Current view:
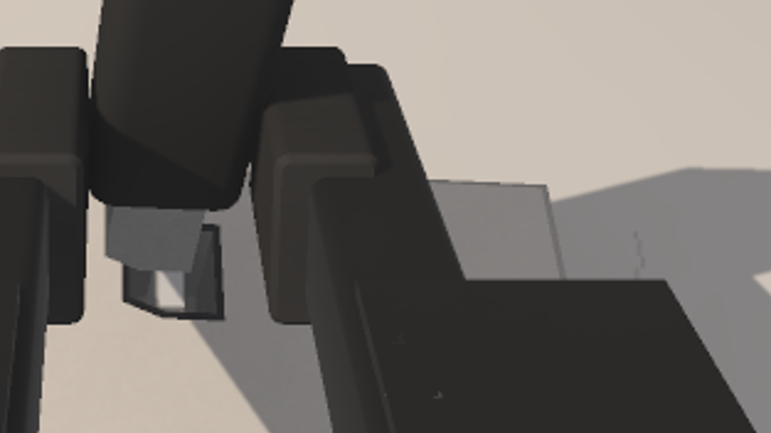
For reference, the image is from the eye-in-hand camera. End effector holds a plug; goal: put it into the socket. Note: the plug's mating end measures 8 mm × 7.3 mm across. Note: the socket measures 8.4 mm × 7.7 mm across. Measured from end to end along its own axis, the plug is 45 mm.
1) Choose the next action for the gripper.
Move the plug 2.9 mm right. Then push it straight in.

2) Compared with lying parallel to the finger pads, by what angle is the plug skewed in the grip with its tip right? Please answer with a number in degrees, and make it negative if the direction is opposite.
-5

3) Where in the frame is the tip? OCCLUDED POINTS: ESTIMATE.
(146, 231)

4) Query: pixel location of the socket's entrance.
(172, 269)

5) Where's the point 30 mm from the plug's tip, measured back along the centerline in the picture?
(190, 15)

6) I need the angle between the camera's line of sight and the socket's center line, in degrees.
31°

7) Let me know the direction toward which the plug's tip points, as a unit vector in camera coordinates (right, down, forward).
[-0.09, 0.65, 0.75]

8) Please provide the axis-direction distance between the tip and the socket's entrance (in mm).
5.9 mm

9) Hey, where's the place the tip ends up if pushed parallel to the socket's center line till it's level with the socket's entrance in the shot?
(139, 266)
